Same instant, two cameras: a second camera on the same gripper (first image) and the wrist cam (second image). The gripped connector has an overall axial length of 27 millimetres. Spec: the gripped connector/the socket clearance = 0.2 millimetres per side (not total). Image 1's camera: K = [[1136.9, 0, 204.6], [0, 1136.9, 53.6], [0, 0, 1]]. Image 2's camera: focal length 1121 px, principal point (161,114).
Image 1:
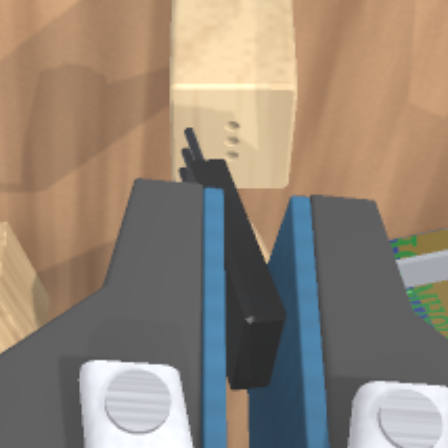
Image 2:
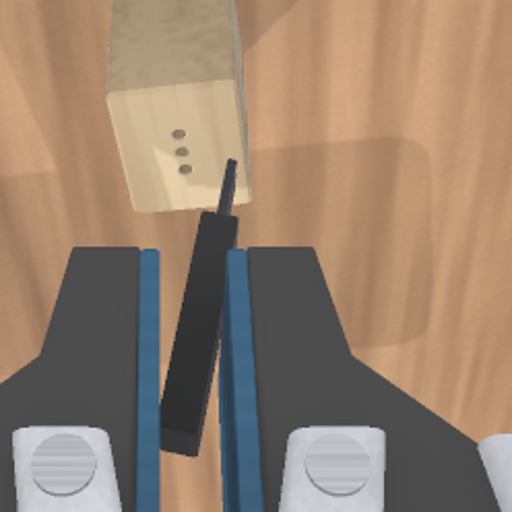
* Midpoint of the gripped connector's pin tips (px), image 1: (185,151)
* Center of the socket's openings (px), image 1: (231,141)
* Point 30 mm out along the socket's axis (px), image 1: (236,420)
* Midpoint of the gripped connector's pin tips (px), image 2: (231,173)
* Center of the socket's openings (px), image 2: (182,152)
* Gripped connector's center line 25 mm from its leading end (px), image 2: (182,419)
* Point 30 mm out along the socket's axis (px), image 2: (186,417)
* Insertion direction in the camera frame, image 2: [0.00, -0.69, 0.72]
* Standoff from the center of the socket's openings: 2.2 mm
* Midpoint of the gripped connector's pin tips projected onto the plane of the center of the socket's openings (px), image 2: (230,157)
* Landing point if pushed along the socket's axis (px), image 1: (186,133)
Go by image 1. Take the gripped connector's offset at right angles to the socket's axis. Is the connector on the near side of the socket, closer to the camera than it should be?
Yes
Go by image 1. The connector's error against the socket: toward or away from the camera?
Toward
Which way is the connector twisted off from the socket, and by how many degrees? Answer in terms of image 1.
Clockwise, 8°
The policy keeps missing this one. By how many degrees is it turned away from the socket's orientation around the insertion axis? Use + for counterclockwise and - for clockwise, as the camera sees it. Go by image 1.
-8°
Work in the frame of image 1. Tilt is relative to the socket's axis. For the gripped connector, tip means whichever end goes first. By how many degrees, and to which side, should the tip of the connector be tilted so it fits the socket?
14° to the right
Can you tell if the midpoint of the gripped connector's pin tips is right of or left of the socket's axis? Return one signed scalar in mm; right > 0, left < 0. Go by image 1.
-4.7
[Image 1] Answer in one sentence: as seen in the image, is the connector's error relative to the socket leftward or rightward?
Its error is leftward.
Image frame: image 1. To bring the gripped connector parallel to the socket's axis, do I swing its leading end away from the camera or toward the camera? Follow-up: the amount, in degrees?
Toward, 14 degrees
